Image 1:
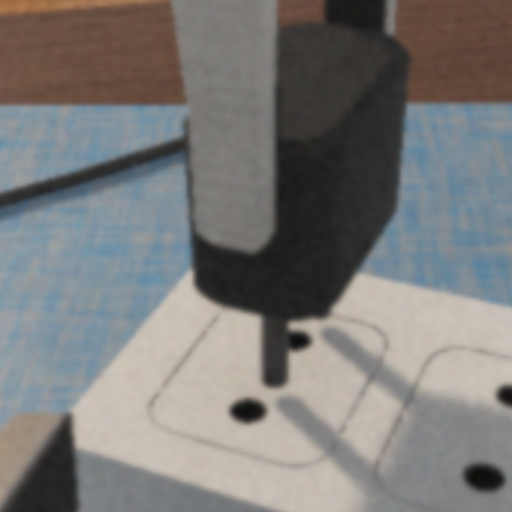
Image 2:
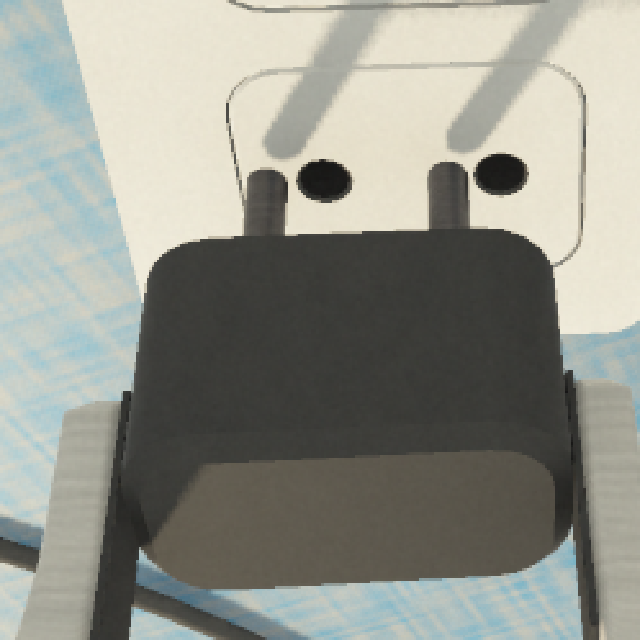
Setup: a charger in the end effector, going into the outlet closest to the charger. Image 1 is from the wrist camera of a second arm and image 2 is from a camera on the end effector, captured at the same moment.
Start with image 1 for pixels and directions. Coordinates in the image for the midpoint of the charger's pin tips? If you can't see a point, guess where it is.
[297, 347]

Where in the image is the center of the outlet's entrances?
[272, 374]

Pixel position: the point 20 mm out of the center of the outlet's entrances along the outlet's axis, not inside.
[271, 270]

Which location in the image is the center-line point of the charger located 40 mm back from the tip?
[301, 117]

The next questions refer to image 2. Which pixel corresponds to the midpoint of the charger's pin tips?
[357, 177]

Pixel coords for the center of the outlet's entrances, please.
[413, 178]

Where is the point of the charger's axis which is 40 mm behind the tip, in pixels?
[354, 469]

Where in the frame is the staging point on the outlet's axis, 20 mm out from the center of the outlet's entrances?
[415, 310]

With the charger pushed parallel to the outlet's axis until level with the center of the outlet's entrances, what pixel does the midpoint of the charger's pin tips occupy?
[358, 165]

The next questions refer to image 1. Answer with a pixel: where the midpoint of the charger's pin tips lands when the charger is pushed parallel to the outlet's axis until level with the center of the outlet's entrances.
[297, 356]

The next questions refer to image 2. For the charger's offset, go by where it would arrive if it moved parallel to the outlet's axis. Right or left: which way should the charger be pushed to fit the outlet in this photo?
It should be pushed to the right.

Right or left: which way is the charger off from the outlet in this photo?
It's off to the left.

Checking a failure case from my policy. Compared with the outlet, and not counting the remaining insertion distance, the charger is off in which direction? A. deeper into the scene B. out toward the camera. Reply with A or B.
B

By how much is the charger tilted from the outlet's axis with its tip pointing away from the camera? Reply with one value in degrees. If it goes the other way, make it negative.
0
